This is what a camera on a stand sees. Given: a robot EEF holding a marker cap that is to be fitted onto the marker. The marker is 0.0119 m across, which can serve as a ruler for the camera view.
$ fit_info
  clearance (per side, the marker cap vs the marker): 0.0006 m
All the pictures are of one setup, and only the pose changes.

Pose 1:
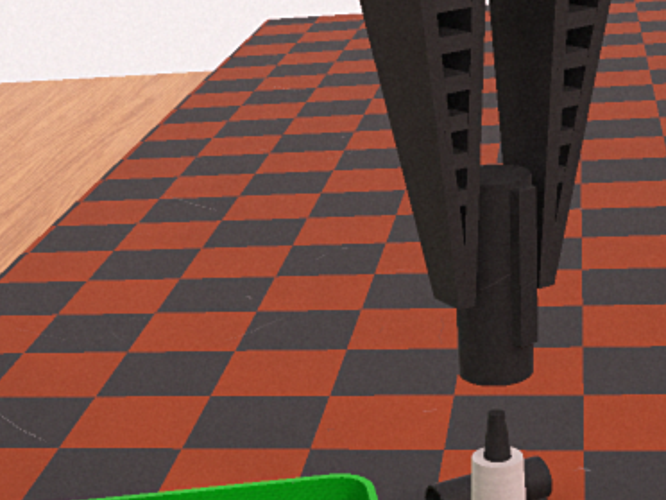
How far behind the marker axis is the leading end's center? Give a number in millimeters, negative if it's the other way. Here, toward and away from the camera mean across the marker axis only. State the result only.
-0.2
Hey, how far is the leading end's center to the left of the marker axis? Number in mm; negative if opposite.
-0.1
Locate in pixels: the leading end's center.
[495, 372]
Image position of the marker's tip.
[496, 412]
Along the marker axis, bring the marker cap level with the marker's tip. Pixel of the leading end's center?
[496, 412]

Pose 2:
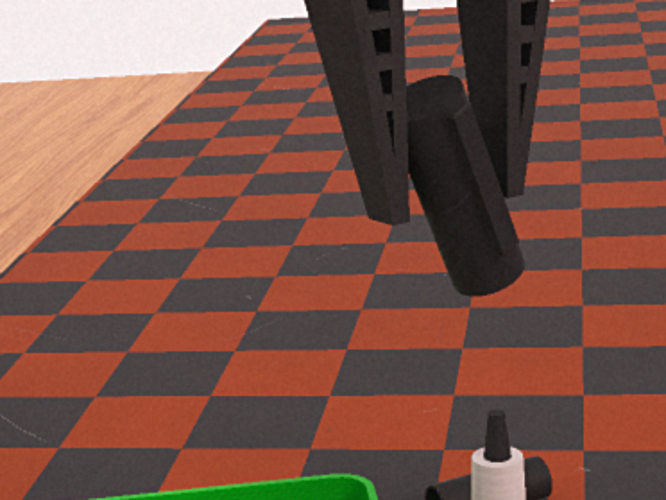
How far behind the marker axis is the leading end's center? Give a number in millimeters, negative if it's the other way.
1.7
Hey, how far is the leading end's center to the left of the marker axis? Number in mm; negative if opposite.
0.8
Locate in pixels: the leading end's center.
[489, 273]
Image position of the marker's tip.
[496, 412]
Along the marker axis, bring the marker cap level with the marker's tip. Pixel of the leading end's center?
[492, 409]

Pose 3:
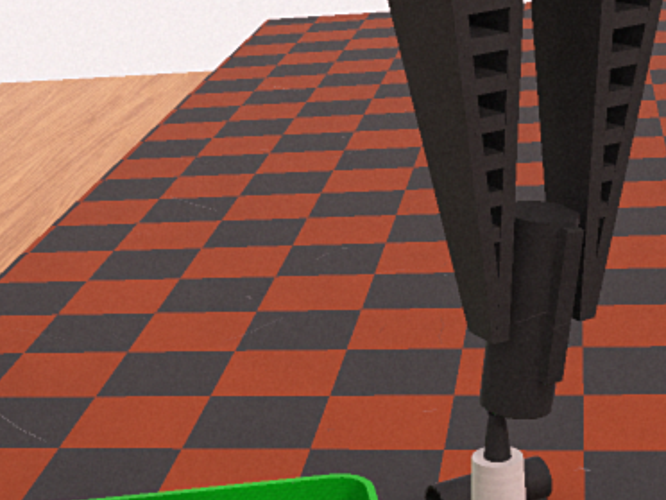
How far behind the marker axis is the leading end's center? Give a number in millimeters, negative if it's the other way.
1.1
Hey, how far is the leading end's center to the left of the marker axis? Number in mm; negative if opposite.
-4.0
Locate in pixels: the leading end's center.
[515, 405]
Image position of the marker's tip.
[496, 412]
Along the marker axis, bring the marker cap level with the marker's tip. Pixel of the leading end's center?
[515, 410]

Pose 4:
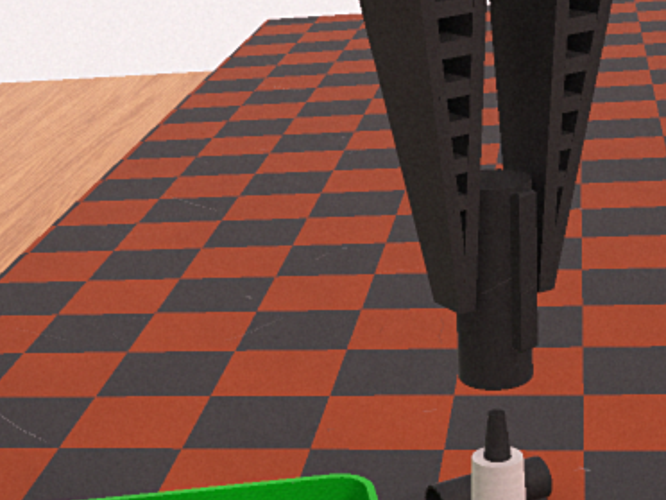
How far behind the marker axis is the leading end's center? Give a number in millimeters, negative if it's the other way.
0.0
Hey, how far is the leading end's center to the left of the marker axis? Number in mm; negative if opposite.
0.0
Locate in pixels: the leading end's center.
[495, 376]
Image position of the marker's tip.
[496, 412]
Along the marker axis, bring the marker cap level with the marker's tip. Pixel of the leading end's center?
[496, 412]

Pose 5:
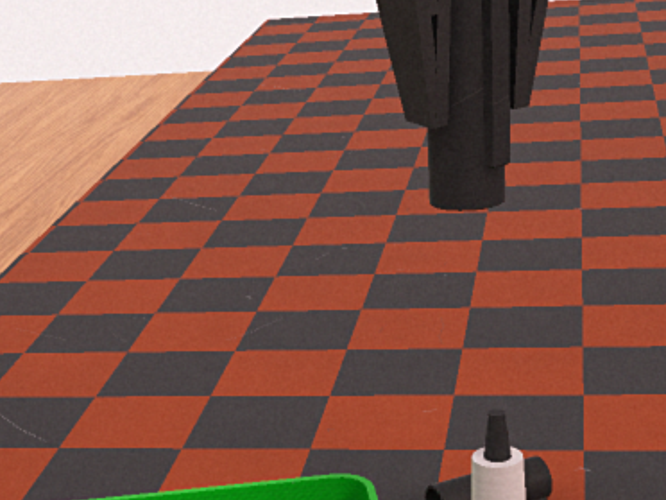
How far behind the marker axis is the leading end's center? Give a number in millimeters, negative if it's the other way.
7.3
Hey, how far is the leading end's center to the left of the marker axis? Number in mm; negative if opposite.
4.8
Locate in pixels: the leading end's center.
[467, 201]
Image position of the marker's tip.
[496, 412]
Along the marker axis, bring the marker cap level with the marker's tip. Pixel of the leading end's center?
[473, 399]

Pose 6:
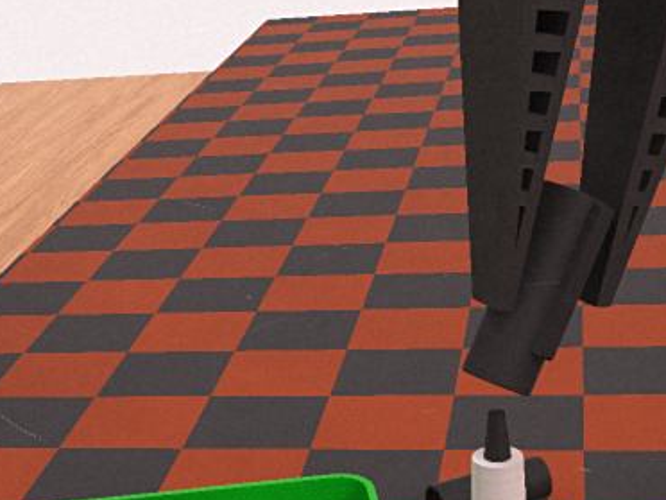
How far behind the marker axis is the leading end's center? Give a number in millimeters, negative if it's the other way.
0.2
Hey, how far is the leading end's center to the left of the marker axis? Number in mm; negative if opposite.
0.1
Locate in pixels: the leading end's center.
[495, 383]
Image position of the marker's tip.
[496, 412]
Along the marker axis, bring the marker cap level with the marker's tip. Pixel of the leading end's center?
[495, 412]

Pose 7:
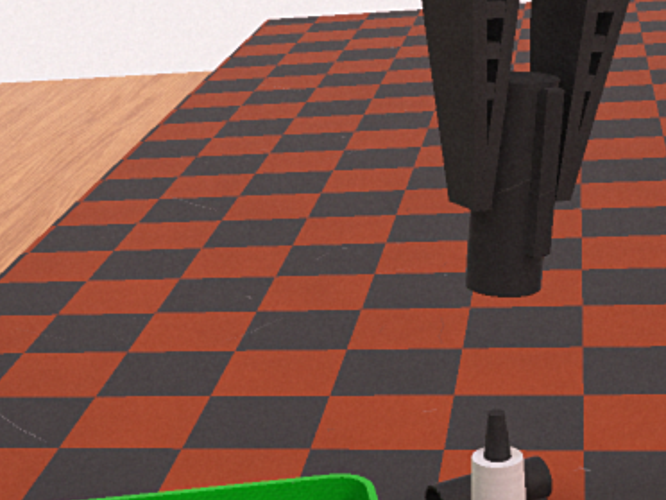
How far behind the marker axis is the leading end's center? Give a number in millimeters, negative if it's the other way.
1.5
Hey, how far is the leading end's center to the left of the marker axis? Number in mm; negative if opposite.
-1.9
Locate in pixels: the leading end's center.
[502, 287]
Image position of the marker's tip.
[496, 412]
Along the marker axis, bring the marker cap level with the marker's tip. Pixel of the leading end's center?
[505, 409]

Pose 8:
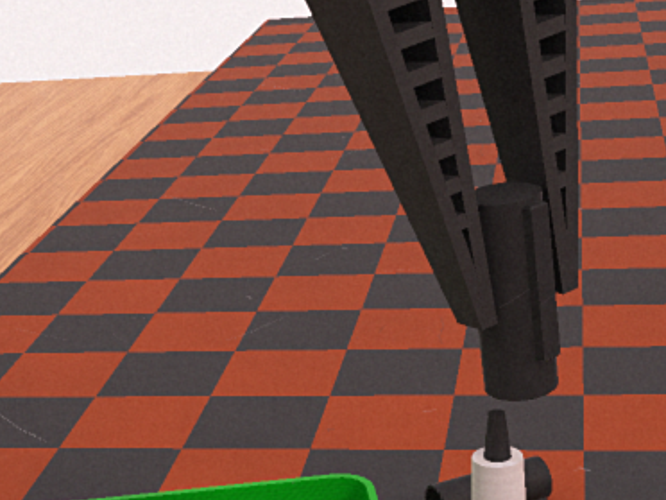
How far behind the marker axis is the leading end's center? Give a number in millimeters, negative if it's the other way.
2.2
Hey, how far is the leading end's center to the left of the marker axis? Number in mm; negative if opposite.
-5.3
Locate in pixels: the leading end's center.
[521, 386]
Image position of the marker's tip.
[496, 412]
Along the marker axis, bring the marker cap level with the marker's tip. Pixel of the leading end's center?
[521, 407]
